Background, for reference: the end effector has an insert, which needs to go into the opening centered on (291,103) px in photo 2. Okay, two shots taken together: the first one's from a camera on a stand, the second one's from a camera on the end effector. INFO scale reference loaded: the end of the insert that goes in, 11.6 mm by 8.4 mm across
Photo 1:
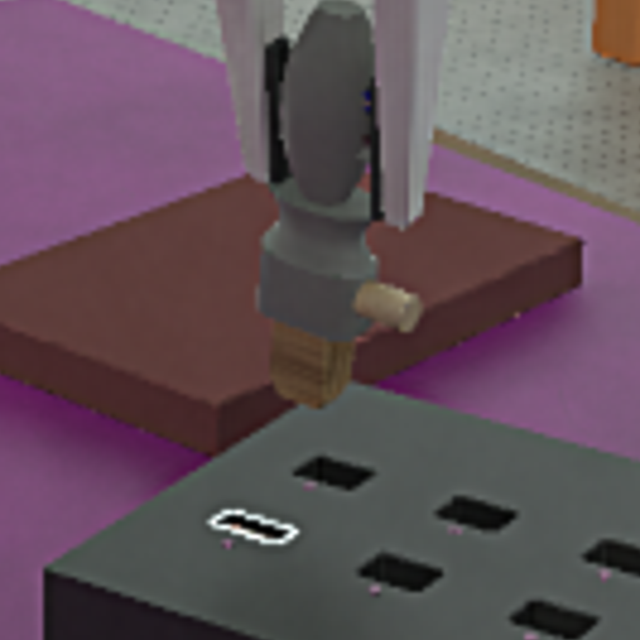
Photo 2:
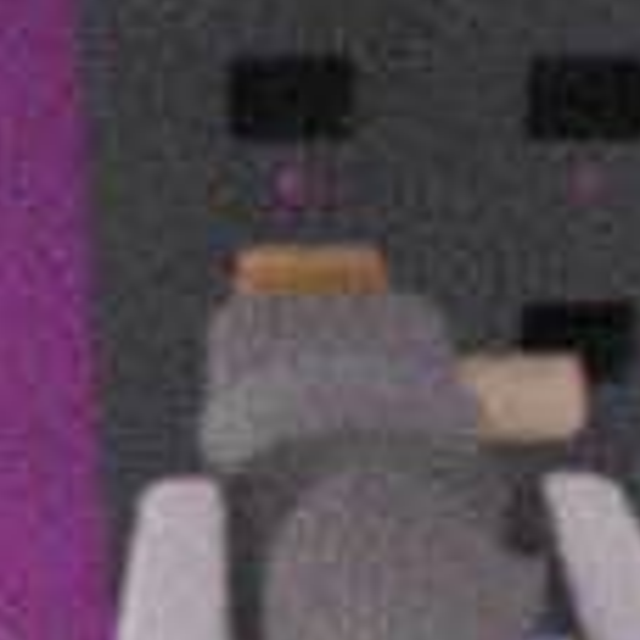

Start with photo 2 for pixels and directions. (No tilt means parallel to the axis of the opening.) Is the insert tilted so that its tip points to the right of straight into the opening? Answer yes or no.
no

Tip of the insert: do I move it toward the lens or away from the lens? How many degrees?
Away from the lens, 3°

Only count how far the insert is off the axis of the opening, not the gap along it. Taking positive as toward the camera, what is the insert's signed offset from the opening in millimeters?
-10 mm
